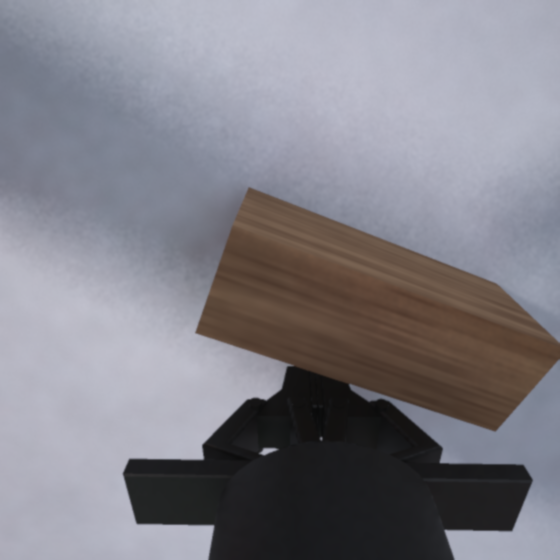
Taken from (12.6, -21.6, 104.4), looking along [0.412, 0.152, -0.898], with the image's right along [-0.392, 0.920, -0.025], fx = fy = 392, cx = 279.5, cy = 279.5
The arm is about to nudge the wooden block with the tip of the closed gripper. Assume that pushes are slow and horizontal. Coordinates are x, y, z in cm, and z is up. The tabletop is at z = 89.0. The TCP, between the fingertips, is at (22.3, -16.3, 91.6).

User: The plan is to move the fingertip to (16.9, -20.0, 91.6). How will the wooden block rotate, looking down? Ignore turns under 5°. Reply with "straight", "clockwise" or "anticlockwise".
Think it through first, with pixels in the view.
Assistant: The push goes from (313, 381) to (281, 234).
In the view, it goes mostly up.
The center of mass is at (367, 304).
The push's line passes left of the center of mass.
Pushing up, left of the center of mass, turns it clockwise.
Answer: clockwise
